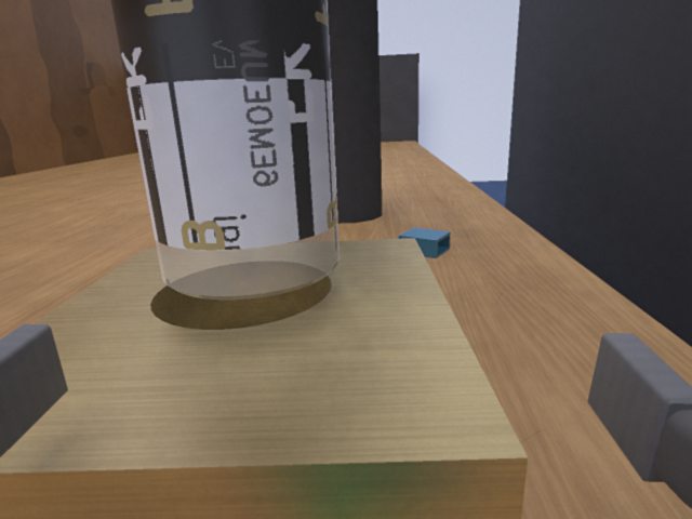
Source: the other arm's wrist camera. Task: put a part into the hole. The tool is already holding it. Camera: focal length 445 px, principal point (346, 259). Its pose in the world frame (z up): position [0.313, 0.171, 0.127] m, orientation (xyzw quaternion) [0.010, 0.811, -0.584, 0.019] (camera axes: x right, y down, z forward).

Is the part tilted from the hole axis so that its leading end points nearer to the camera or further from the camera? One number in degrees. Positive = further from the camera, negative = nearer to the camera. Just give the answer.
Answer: 0

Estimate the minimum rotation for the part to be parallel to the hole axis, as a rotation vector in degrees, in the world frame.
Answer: [0, 0, 0]

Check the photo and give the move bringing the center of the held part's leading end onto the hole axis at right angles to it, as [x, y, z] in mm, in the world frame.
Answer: [4.2, 1.0, 0.0]

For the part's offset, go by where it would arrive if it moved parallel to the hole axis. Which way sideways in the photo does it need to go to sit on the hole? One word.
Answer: left

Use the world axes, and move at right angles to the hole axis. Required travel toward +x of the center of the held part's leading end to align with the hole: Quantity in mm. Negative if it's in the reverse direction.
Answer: 4
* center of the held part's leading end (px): (254, 267)
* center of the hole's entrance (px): (244, 289)
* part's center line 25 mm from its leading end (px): (246, 197)
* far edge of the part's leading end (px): (250, 246)
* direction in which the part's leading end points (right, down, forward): [0.04, 0.95, 0.32]
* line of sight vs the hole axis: 69 degrees
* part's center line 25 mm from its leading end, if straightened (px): (246, 197)
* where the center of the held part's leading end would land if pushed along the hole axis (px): (256, 287)
